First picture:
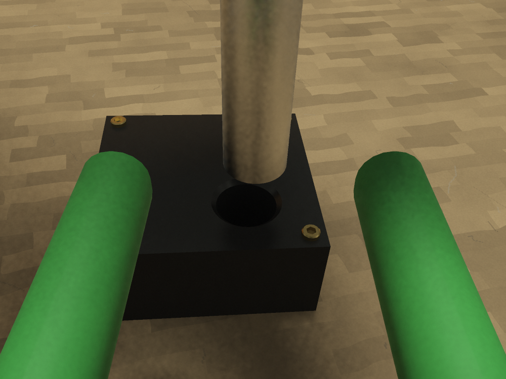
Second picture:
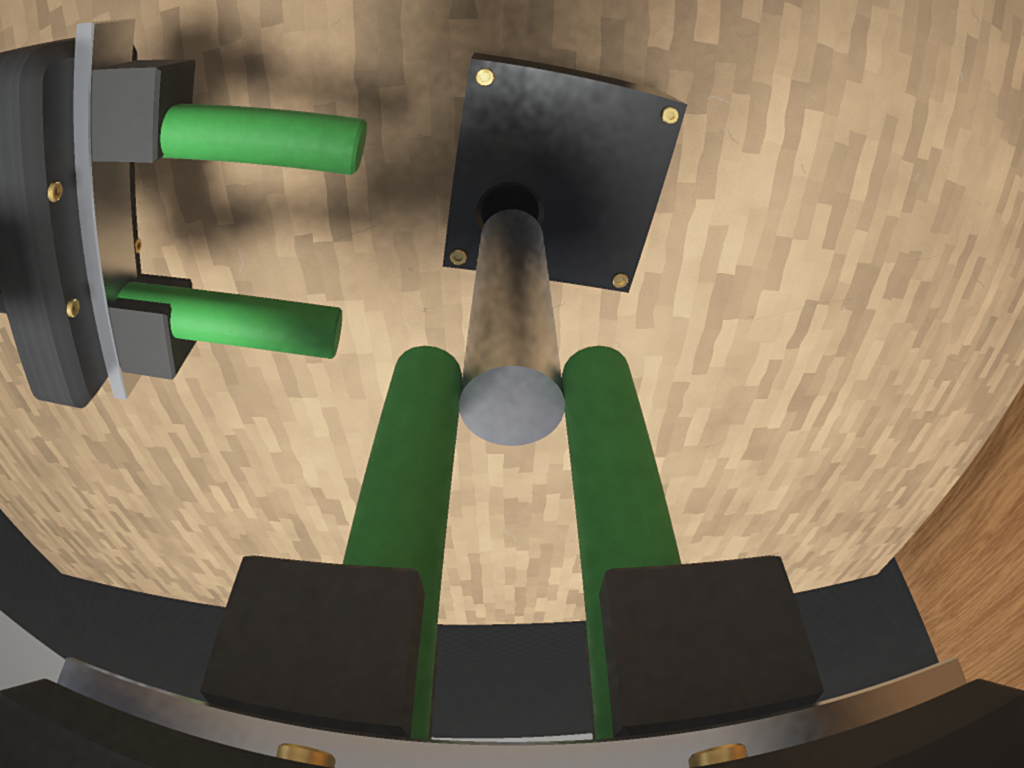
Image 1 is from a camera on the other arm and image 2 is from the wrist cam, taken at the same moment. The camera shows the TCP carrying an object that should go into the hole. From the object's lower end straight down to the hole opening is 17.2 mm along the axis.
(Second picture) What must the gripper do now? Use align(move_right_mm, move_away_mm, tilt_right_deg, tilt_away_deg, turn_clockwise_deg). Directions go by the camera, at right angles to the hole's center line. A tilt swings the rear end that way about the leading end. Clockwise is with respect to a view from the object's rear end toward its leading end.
align(0.1, -2.1, 2, 2, 0)
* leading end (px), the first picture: [254, 161]
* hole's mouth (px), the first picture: [246, 201]
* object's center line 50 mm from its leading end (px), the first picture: [260, 14]
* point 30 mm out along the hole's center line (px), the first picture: [250, 130]
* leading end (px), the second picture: [511, 238]
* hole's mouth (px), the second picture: [510, 213]
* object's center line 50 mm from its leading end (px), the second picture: [511, 314]
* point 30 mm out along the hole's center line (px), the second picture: [512, 248]
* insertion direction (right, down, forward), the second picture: [-0.03, -0.65, 0.76]
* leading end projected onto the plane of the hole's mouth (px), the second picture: [510, 219]
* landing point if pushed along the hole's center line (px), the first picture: [252, 200]
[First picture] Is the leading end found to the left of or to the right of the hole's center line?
right
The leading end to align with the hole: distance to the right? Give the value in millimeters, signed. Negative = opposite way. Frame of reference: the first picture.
-2.0
